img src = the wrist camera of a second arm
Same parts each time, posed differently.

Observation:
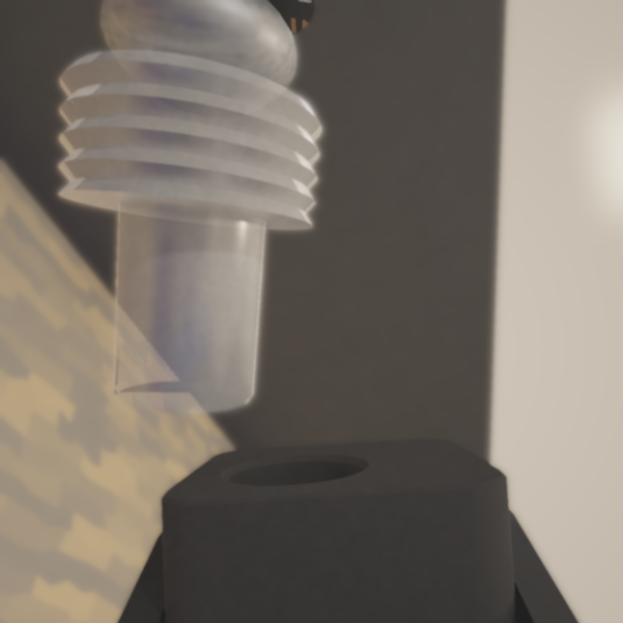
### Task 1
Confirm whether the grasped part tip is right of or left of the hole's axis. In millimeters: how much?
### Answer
13.3 mm left
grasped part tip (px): (186, 395)
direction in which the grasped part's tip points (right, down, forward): [-0.10, 0.99, 0.14]

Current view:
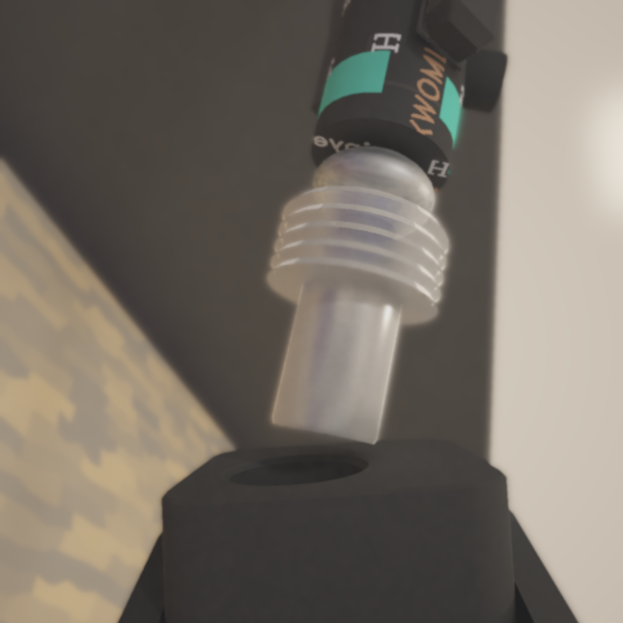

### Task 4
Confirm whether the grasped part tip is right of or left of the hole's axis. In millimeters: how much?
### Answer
4.1 mm right
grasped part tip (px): (323, 434)
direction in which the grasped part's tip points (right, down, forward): [-0.20, 0.96, -0.20]
